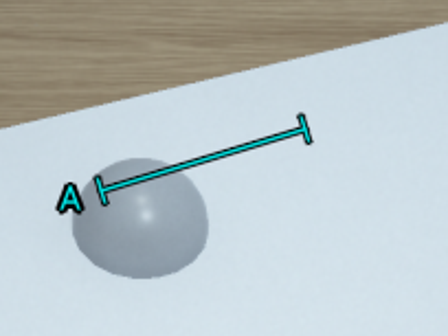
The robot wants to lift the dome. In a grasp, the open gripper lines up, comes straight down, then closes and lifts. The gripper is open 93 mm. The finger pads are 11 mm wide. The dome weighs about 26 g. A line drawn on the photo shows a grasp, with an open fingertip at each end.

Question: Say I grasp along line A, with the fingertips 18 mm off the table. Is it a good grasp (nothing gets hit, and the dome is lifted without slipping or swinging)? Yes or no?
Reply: No
